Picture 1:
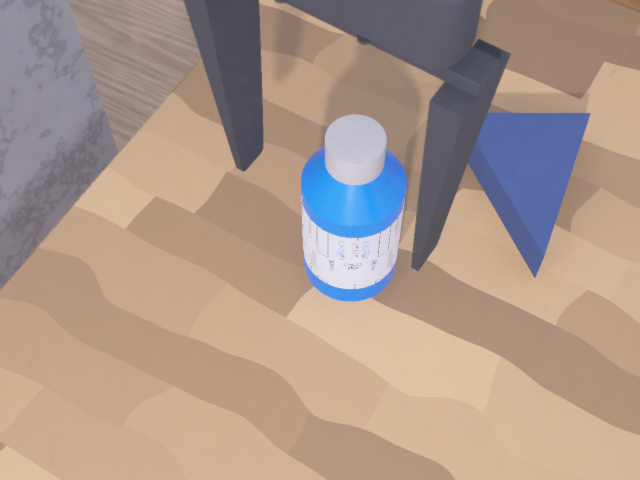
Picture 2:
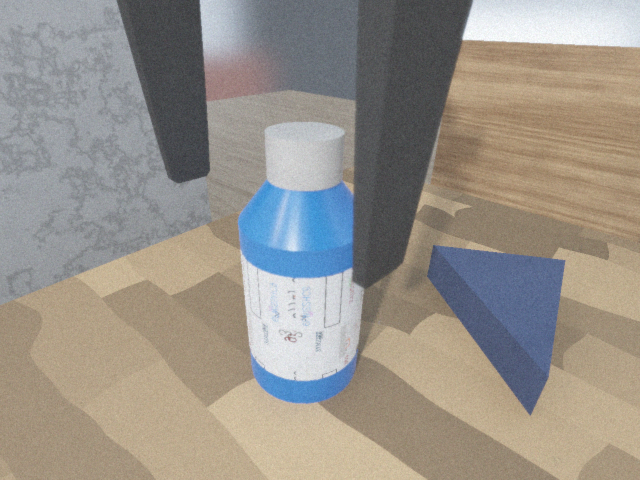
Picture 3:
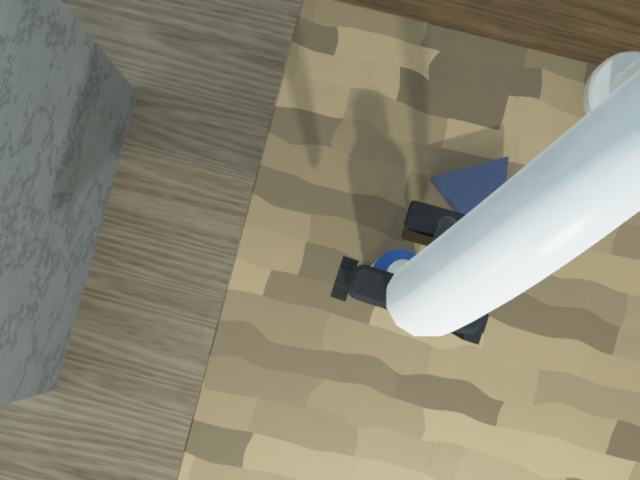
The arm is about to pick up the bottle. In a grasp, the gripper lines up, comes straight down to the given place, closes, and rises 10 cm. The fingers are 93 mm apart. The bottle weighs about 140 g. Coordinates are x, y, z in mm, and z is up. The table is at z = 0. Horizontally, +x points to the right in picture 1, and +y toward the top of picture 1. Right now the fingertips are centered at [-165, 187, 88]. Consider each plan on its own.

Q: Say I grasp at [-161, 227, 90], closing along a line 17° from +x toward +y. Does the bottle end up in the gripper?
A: No

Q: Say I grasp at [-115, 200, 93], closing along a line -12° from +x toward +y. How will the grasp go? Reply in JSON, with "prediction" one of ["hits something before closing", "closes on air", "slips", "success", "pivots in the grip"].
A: {"prediction": "hits something before closing"}

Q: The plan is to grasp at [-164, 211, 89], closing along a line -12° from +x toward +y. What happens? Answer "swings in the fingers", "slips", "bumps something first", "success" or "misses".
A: success
